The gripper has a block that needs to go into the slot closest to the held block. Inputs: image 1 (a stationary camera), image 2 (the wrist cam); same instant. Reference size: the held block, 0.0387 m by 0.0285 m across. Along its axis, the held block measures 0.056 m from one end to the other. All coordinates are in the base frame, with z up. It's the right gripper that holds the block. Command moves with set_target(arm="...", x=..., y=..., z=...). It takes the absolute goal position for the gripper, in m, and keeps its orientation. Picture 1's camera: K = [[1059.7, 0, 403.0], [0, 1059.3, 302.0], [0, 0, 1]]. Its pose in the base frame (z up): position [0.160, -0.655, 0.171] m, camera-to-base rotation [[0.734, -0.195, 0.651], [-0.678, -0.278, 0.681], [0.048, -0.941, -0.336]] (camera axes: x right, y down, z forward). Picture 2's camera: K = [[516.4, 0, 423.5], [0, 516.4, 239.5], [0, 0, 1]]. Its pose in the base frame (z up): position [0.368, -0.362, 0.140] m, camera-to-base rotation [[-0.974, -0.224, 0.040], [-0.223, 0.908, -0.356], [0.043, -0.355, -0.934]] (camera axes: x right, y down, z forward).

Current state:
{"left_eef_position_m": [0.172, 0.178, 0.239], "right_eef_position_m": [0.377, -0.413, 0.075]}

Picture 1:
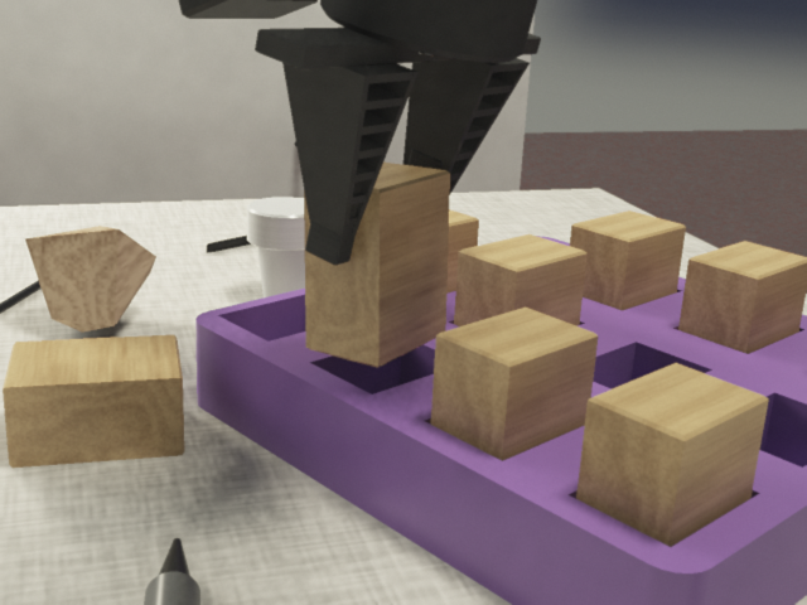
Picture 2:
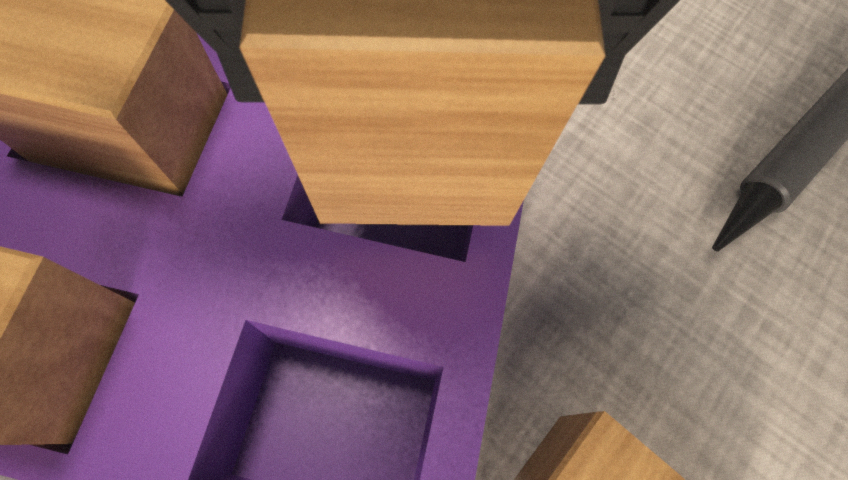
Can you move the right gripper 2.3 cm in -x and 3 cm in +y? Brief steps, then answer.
Now at [0.377, -0.413, 0.075]
Move by [-0.023, 0.030, 0.000]
x: 0.377 - 0.023 = 0.354
y: -0.413 + 0.030 = -0.383
z: 0.075 + 0.000 = 0.075
Final answer: set_target(arm="right", x=0.354, y=-0.383, z=0.075)
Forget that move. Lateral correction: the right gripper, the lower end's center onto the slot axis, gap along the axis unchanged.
set_target(arm="right", x=0.383, y=-0.413, z=0.075)
